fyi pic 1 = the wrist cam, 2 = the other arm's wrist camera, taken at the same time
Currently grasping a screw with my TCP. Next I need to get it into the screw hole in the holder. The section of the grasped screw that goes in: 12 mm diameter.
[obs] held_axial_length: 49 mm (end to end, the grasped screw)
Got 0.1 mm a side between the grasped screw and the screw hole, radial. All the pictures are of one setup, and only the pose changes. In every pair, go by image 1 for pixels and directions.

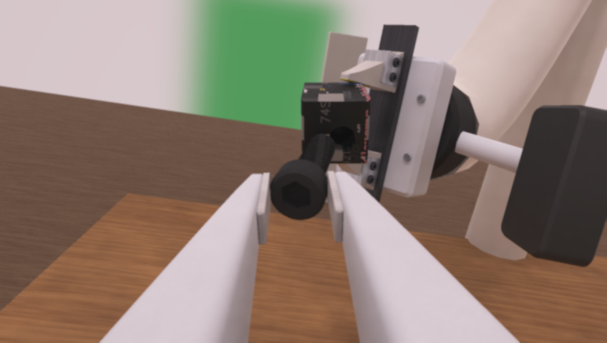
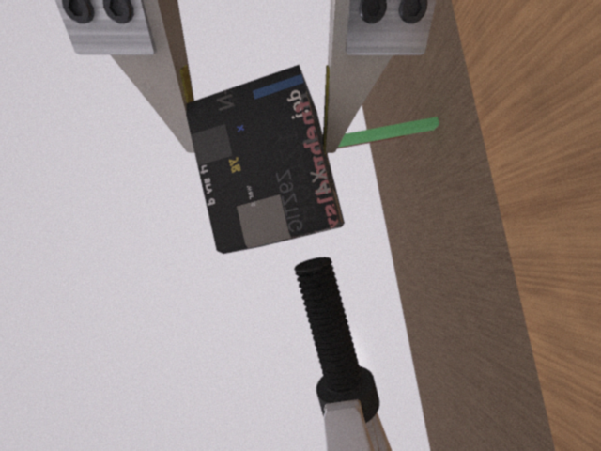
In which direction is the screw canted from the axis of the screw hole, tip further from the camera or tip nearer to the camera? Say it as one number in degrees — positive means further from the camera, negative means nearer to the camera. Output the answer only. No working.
+1.1
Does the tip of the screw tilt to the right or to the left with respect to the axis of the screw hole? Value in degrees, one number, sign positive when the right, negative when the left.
+9.9
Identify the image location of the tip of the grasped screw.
[322, 146]
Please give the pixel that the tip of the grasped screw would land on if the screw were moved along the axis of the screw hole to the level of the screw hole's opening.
[322, 140]
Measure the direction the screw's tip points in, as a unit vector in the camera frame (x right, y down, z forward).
[0.21, -0.38, 0.90]

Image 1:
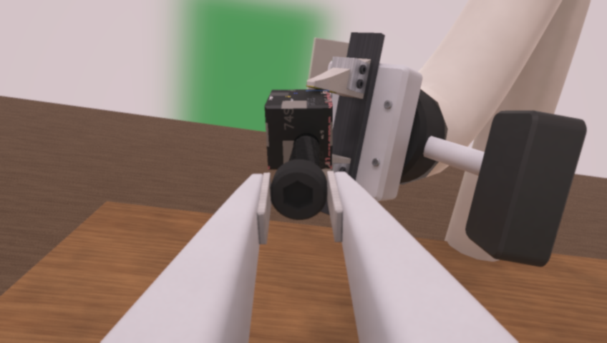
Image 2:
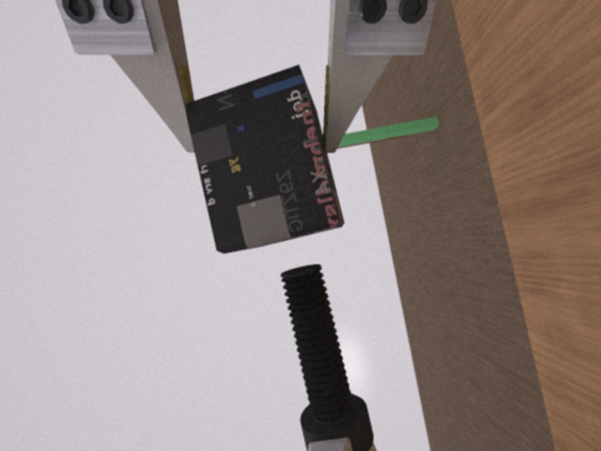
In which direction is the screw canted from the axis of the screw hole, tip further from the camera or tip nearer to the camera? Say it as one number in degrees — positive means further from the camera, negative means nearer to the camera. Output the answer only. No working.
+1.0
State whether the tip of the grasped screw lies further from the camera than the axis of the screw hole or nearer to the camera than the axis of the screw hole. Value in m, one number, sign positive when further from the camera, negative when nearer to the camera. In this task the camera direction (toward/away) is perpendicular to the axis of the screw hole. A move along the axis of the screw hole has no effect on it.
-0.0015
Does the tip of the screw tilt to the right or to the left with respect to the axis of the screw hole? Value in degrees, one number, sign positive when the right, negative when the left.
+2.9
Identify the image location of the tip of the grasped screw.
[306, 148]
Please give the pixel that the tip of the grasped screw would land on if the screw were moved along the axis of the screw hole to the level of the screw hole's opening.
[306, 142]
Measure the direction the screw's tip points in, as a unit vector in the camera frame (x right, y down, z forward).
[0.06, -0.36, 0.93]

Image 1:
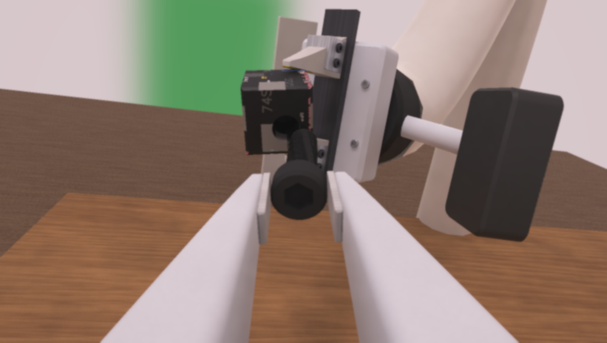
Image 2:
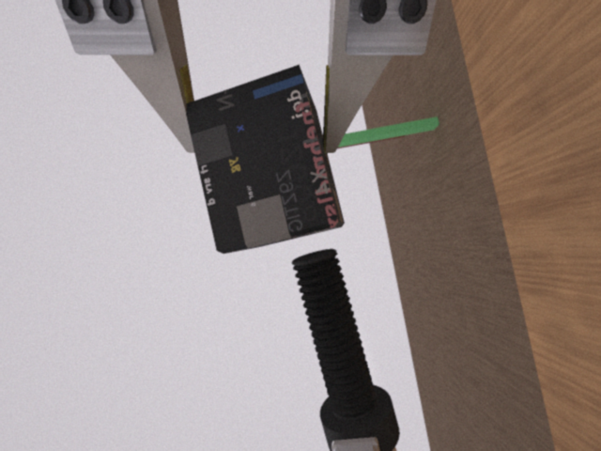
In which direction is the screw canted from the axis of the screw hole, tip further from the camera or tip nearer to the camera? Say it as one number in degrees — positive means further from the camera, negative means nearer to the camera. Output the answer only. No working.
0.0
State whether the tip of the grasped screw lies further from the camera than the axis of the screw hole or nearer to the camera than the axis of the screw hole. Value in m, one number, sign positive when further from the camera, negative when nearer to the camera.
+0.0050
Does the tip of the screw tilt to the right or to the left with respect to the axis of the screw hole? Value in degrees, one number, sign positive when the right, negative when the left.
+6.4
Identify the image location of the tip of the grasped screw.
[303, 141]
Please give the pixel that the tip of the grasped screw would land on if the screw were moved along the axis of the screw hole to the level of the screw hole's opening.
[302, 136]
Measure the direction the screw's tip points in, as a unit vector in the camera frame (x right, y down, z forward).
[0.03, -0.44, 0.90]

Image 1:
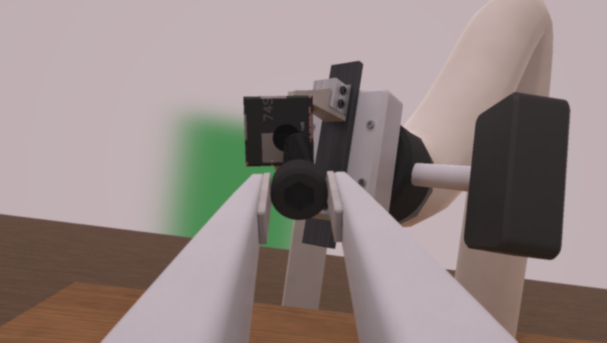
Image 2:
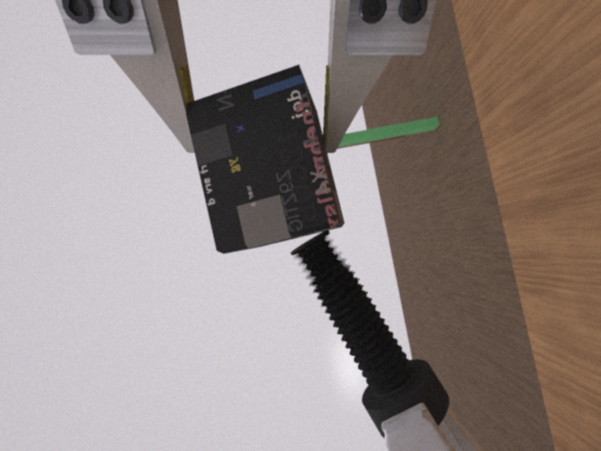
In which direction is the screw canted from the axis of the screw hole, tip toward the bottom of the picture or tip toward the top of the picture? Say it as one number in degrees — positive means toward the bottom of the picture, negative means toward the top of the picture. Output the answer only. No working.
-18.1
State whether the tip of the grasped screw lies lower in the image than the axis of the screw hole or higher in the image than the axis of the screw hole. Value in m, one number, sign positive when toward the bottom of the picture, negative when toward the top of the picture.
+0.0033
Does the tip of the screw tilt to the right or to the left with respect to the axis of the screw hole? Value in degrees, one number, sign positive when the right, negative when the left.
-0.7
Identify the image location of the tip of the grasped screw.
[297, 145]
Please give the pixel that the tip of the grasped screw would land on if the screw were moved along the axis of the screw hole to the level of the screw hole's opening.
[297, 145]
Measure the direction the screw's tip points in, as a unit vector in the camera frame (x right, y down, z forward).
[-0.03, -0.39, 0.92]
